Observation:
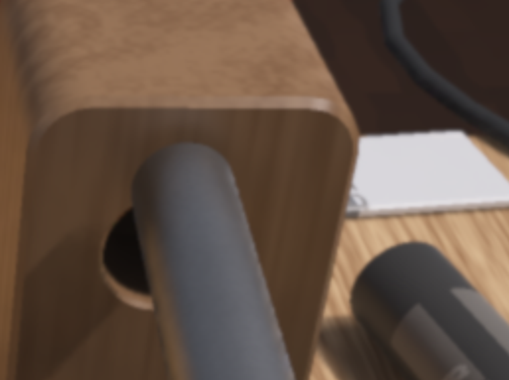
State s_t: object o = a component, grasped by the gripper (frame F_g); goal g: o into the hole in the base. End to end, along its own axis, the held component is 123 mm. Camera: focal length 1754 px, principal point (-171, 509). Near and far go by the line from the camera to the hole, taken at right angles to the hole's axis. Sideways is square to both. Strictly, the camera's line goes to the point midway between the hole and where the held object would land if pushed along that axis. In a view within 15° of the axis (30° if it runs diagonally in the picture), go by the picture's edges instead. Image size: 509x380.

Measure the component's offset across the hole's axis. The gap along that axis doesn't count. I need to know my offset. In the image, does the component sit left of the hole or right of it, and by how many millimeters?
Right of it, 4.3 mm
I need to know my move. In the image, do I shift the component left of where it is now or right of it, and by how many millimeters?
Left of it, 4.3 mm
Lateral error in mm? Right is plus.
4.3 mm
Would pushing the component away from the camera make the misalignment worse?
No
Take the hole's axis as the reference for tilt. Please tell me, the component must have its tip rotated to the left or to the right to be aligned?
To the left.
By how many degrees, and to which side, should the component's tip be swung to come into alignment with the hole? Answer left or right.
2 degrees, left
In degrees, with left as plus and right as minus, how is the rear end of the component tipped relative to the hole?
+2°
